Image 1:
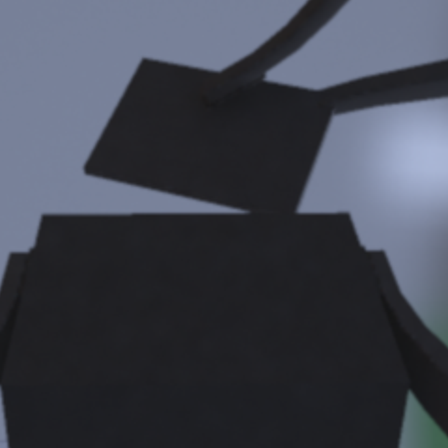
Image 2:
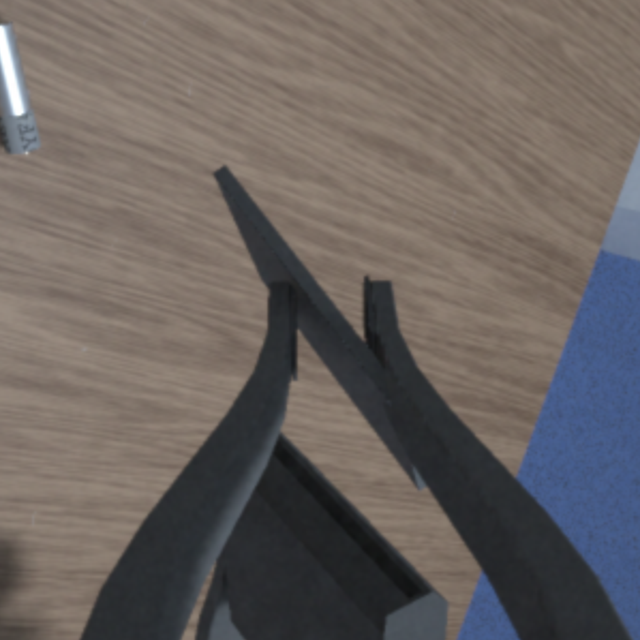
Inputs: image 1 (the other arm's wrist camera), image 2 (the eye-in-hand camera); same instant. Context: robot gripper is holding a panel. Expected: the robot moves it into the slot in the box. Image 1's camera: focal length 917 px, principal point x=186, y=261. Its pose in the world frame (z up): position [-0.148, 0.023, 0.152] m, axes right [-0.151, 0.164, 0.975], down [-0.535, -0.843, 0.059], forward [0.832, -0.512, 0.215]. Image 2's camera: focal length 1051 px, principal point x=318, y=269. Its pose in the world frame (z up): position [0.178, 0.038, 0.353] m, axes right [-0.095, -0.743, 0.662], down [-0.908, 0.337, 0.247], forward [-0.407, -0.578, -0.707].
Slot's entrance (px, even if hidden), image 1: x=198, y=247
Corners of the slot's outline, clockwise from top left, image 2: x=258, y=439, x=271, y=433, x=423, y=591, x=408, y=599
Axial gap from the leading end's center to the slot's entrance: 34 mm
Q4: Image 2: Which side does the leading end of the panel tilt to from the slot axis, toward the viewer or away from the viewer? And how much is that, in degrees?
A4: Away, 32°
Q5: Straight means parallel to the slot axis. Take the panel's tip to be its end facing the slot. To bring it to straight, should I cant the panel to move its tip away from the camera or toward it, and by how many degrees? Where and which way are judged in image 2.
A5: Tip toward the camera, 32°
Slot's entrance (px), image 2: x=333, y=508
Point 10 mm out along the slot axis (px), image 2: x=333, y=474
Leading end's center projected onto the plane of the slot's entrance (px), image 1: x=187, y=260
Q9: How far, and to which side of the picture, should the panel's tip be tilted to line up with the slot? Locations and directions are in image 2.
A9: 8° to the left
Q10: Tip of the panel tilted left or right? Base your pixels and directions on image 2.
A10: Right
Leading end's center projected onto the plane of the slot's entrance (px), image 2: x=340, y=496
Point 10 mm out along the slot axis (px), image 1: x=197, y=226
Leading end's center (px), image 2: x=341, y=375
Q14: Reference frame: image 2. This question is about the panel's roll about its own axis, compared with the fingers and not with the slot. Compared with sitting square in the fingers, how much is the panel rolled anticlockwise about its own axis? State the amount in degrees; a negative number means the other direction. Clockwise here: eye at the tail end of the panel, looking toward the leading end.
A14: 32
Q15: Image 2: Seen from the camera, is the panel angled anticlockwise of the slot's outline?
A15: No
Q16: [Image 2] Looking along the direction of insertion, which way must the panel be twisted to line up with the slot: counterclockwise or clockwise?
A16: counterclockwise
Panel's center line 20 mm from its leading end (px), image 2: x=326, y=337
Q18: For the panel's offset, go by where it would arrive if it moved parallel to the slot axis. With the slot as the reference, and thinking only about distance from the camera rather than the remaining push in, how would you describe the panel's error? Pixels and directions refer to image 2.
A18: Further from the camera than the target
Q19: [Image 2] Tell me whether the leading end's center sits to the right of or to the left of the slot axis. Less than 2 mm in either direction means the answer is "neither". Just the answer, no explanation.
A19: neither
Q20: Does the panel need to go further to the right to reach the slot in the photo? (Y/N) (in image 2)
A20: N
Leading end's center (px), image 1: x=185, y=194
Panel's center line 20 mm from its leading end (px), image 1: x=210, y=140
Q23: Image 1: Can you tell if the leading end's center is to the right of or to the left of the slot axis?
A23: Left
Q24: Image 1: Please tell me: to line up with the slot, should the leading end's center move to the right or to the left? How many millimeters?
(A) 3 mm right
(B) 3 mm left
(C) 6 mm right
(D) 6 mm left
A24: A
